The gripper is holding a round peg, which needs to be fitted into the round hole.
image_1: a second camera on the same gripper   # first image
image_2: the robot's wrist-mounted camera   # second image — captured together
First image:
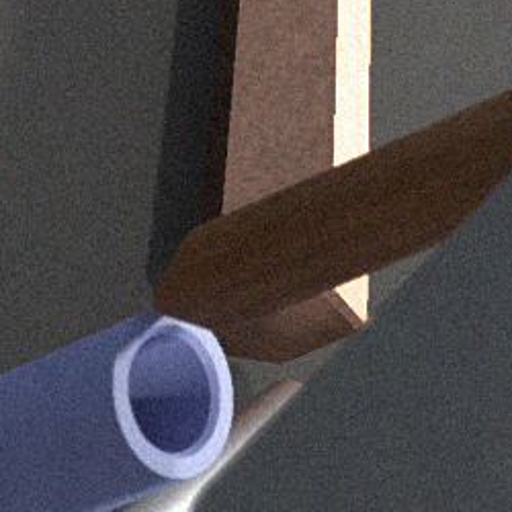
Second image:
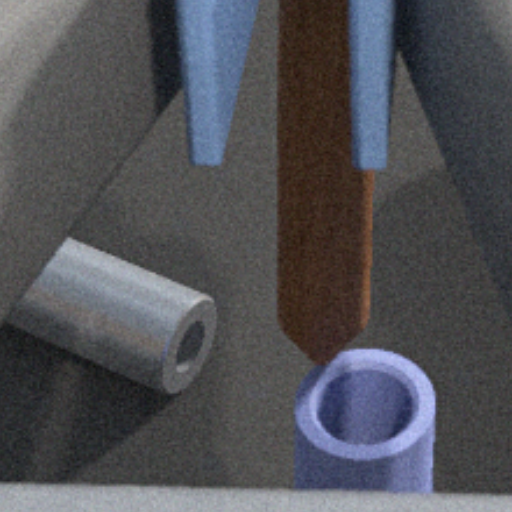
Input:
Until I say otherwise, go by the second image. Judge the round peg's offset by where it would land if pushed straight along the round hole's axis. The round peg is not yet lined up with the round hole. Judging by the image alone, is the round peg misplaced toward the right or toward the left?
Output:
Toward the left
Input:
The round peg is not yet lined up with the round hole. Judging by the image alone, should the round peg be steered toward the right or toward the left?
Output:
Toward the right
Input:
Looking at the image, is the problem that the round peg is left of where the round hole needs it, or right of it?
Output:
It's left of it.
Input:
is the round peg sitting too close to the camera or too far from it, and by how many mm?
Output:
too far from the camera, 4.7 mm
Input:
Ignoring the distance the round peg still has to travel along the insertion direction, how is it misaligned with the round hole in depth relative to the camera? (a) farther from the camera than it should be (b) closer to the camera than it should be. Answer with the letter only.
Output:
a
